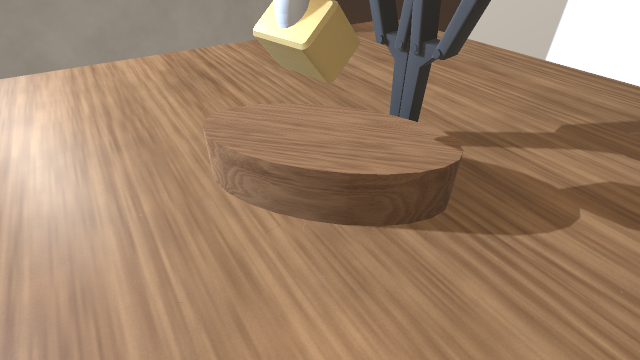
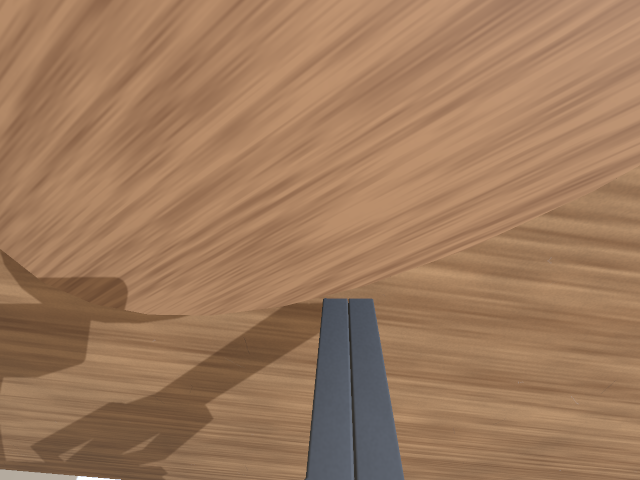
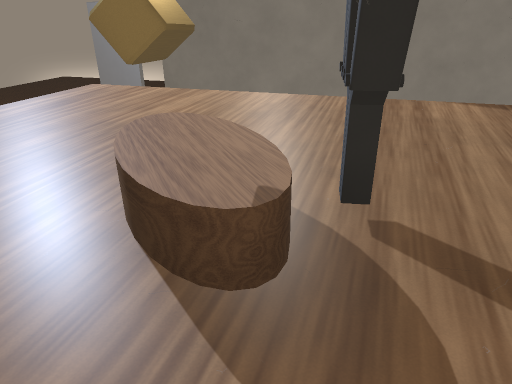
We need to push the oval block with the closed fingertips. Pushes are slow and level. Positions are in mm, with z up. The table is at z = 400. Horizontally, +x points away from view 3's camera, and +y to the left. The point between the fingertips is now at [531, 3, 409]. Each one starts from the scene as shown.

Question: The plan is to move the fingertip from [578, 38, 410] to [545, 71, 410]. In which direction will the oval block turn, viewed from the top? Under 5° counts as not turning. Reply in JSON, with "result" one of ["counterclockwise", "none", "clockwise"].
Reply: {"result": "none"}

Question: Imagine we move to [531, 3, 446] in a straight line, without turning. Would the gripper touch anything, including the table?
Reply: No
